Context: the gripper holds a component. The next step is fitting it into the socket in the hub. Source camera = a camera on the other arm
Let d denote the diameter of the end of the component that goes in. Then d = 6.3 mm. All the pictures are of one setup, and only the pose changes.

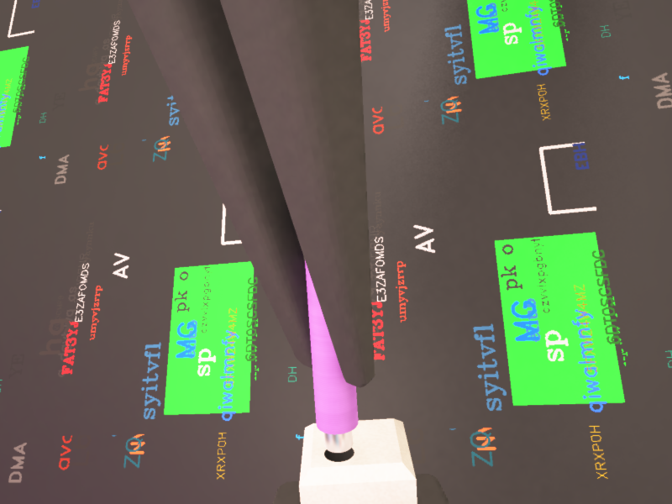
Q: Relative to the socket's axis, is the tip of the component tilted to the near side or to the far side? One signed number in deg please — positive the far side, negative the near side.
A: 0

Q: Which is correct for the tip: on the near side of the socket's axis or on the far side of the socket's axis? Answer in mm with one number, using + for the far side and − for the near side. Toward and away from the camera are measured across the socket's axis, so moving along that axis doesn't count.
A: 0.0

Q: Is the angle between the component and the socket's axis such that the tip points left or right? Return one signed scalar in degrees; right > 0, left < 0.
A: 0

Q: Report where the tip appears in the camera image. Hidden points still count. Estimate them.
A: (338, 445)

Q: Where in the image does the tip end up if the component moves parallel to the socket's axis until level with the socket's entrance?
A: (339, 453)

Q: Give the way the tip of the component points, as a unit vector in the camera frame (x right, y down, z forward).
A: [0.06, 0.97, 0.21]

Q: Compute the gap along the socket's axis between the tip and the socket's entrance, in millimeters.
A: 2.0

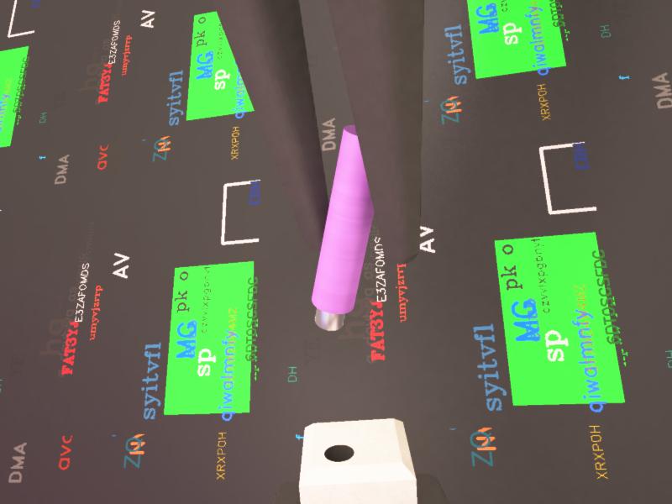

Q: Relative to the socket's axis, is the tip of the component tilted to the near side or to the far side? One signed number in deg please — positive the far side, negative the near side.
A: 15

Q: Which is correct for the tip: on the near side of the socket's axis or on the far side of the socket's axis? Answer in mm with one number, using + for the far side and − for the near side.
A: 4.5

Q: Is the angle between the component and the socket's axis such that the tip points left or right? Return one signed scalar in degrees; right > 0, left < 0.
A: -13

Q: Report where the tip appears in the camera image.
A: (328, 322)

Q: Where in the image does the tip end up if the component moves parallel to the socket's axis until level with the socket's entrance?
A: (337, 441)

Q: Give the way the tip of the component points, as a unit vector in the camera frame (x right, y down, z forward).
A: [-0.17, 0.88, 0.44]

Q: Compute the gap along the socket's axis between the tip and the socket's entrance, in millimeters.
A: 28.7

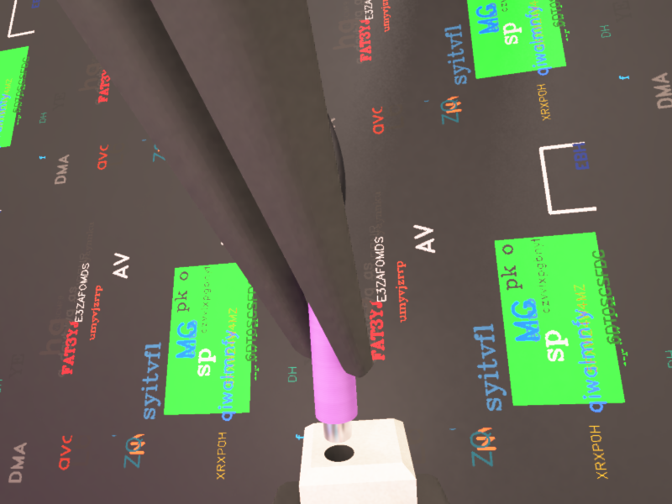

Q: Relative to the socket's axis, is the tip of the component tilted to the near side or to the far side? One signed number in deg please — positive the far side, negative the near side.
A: 0

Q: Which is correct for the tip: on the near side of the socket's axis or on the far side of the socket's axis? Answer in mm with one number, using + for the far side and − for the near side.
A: 0.1

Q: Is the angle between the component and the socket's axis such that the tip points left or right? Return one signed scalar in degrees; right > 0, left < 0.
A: 0

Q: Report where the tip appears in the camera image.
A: (338, 435)

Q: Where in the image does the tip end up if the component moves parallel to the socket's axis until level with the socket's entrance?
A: (339, 452)

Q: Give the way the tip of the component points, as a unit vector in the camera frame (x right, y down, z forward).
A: [0.06, 0.98, 0.21]

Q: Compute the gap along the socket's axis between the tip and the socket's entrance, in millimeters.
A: 4.3

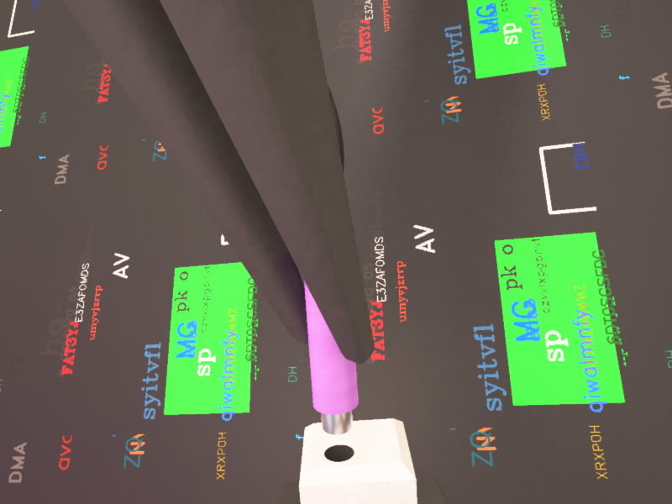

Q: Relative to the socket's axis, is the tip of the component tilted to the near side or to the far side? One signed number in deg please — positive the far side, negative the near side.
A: 0

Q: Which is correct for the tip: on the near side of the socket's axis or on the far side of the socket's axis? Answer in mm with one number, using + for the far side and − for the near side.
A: -7.1

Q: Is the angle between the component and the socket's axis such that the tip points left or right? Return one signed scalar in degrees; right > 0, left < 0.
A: 0

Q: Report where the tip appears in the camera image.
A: (337, 426)

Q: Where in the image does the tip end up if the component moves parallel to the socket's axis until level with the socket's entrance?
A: (340, 472)

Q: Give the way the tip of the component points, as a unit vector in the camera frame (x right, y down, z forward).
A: [0.07, 0.97, 0.21]

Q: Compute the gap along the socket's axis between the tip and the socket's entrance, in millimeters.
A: 10.5

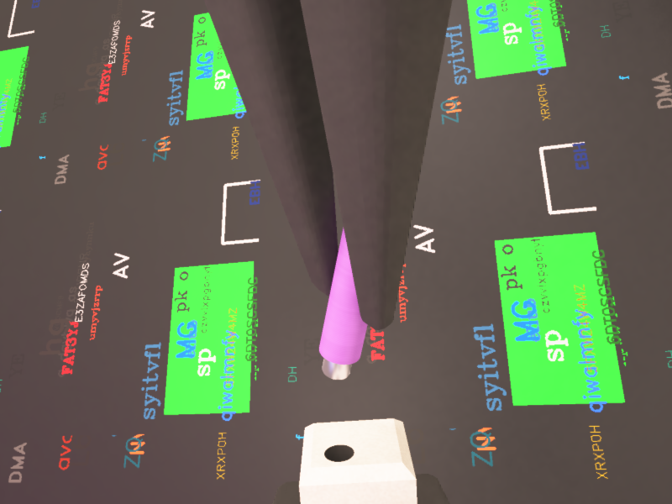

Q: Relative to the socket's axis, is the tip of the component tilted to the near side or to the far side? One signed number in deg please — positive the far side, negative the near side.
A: 14

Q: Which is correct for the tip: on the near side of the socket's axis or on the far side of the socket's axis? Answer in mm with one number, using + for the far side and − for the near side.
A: 4.1

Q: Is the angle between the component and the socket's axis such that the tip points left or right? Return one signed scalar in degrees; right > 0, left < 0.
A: -13

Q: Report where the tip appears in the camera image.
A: (335, 371)

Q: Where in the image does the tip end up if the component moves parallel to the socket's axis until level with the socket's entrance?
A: (340, 442)

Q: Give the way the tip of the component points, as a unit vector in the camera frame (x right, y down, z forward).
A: [-0.17, 0.89, 0.42]

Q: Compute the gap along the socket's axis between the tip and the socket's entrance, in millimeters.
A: 17.5
